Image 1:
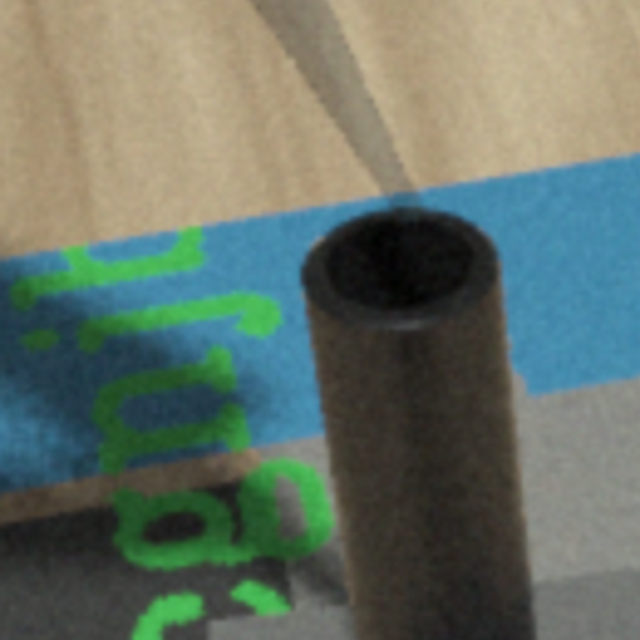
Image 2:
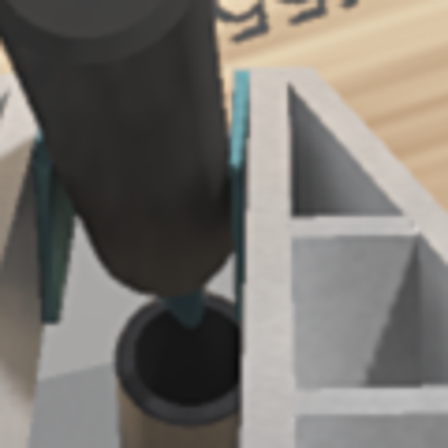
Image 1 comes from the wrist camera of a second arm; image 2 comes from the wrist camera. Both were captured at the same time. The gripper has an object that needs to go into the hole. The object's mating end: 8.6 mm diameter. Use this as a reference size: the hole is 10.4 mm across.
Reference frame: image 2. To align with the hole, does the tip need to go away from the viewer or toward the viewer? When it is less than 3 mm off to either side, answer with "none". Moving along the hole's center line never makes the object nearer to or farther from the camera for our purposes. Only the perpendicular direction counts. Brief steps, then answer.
Image 2: tip at (191, 317), hole at (191, 354)
Image 1: tip at (412, 214), hole at (400, 263)
Let g be the gap along the axis, d the offset away from image 2's camera, and s the offset to the right in image 2
s ≈ 0.1 mm
In image 2 it looks 3.2 mm out along the axis: 0.48 g + 0.88 d = 3.2
In image 1 it looks 3.2 mm out along the axis: 0.79 g - 0.14 d - 0.59 s = 3.2
Solving: g = 4.3 mm, d = 1.3 mm
Final answer: none

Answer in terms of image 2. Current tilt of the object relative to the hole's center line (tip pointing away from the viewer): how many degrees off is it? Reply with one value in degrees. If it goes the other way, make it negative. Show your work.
If it were straight, the object would be seen about 30° from end-on
It's seen about 9° from end-on
Its rear end leans 30 - 9 = 21° toward the viewer, so its tip points away from the viewer
Final answer: 21
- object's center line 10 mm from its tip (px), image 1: (345, 96)
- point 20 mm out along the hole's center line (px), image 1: (369, 19)
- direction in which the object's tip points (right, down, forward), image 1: [0.34, 0.71, 0.61]
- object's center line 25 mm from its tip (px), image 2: (178, 271)
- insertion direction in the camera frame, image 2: [0.00, 0.66, 0.75]
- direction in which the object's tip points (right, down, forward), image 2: [0.03, 0.34, 0.94]
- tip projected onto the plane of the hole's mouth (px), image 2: (191, 342)
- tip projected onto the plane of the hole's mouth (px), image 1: (418, 264)

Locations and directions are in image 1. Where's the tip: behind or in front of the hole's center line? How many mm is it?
0.4 mm in front

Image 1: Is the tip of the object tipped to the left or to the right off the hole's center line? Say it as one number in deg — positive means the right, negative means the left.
20

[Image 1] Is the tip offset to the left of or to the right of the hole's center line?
right
